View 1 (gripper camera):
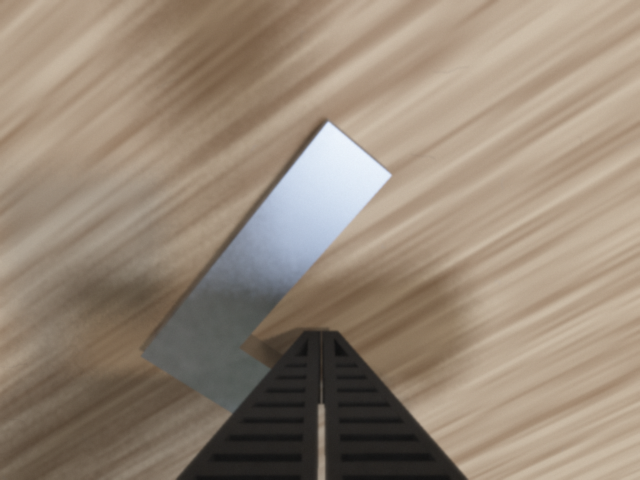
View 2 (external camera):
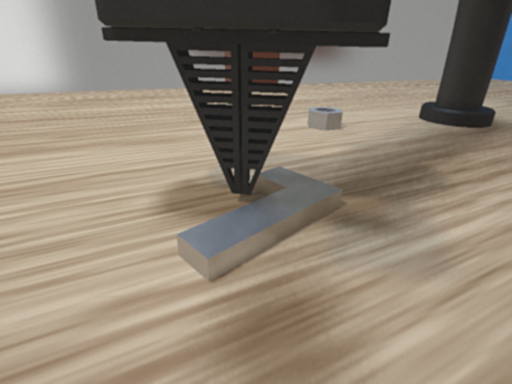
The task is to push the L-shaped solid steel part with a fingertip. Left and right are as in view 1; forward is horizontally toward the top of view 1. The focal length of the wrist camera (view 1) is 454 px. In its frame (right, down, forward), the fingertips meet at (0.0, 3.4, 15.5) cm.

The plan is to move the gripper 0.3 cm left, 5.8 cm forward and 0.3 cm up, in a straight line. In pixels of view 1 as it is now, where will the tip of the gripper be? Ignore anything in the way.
(310, 171)

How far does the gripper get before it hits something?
About 2.1 cm
